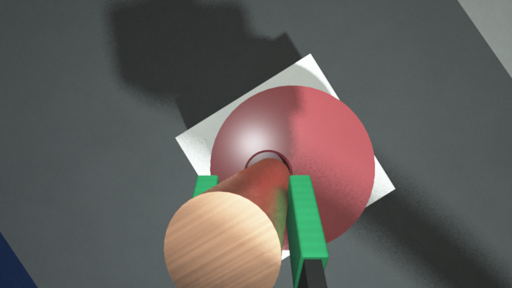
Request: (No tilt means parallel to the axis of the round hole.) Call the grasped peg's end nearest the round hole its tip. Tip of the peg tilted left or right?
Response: Right
